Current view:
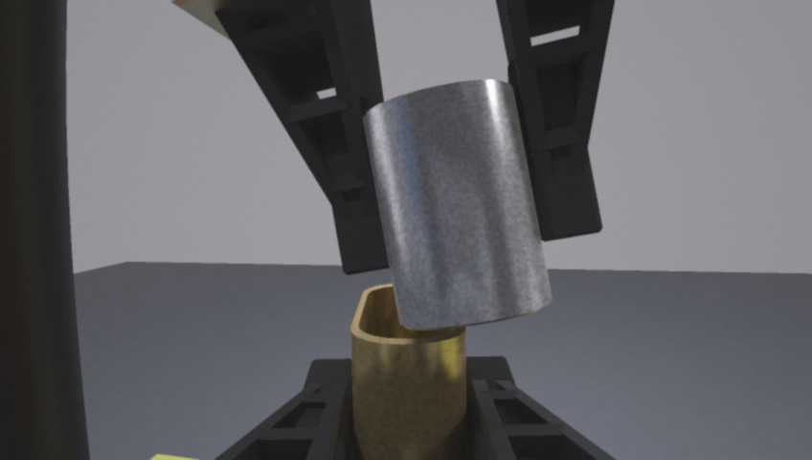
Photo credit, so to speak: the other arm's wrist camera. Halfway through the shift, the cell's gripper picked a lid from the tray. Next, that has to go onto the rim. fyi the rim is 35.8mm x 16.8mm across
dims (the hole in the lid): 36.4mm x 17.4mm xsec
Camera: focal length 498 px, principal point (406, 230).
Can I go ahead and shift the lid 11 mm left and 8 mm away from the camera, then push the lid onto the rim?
No. Tilt the lid's back end 10° right and 7° towards the camera, pivoting on its leading end. Turn it 11° counterclockwise, as seen from its back end. Then make that move, and guide it straight on.

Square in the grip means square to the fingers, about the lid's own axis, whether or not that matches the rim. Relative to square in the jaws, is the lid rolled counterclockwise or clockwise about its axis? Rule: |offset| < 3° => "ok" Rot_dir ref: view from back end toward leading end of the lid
ok

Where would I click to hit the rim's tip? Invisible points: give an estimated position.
(408, 307)

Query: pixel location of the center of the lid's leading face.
(479, 300)

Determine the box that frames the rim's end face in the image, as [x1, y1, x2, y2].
[350, 283, 465, 344]

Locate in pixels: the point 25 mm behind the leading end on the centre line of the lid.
(449, 134)

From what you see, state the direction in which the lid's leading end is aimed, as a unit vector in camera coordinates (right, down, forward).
[0.18, 0.98, -0.02]

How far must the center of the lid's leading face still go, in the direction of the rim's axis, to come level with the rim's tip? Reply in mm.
3 mm

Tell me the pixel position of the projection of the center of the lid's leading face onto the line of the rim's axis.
(407, 288)

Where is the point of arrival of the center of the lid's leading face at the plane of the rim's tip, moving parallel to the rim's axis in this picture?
(479, 320)
